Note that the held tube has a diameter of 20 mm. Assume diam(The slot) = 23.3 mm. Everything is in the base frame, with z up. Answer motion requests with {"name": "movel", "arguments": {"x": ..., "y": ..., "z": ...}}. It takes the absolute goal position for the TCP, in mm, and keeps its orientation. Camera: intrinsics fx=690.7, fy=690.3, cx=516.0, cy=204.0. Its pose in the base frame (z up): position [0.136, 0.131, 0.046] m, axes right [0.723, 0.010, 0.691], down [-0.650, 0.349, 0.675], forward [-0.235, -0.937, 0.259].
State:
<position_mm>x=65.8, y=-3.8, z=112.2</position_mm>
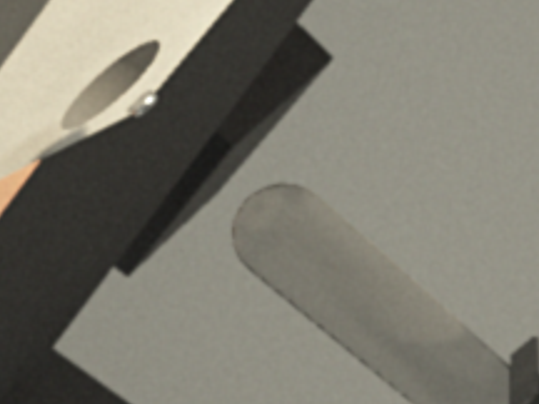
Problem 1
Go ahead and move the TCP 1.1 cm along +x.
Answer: {"name": "movel", "arguments": {"x": 76.8, "y": -3.8, "z": 112.2}}
